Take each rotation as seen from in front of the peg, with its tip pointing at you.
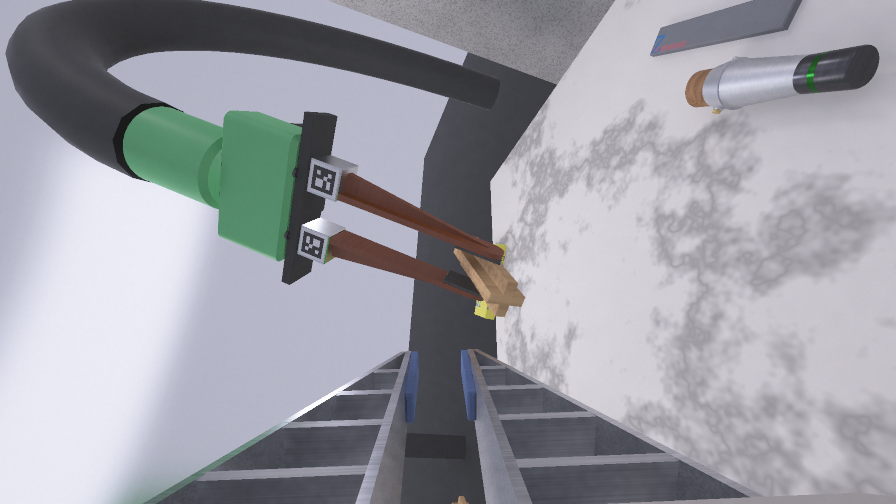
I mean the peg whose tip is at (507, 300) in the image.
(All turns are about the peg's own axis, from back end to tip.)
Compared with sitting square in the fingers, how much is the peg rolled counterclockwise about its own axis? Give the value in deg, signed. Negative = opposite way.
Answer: -0.2

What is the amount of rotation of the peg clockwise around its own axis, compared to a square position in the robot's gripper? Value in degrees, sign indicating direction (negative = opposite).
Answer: 0.2
